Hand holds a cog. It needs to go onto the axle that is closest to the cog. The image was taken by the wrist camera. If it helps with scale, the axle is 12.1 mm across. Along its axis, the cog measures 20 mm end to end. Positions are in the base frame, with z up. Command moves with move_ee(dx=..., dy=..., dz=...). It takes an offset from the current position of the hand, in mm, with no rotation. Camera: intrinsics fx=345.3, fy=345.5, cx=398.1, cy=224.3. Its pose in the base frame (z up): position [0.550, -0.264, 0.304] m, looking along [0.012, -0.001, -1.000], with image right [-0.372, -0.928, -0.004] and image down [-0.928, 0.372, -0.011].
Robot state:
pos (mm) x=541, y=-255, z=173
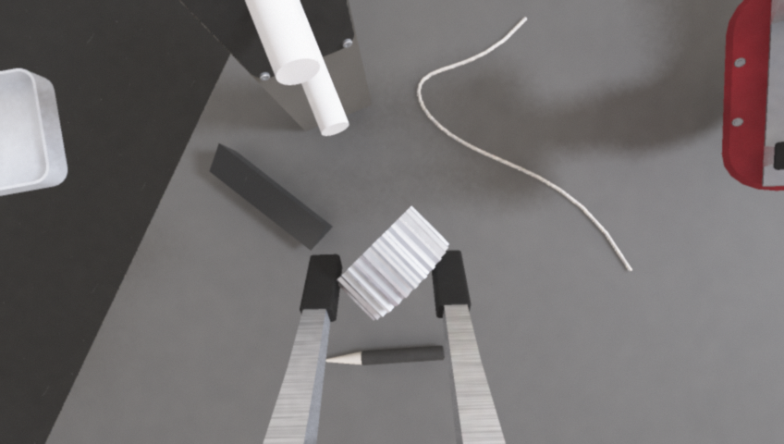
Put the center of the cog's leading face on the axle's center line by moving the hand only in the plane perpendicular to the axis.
move_ee(dx=0, dy=-2, dz=-13)
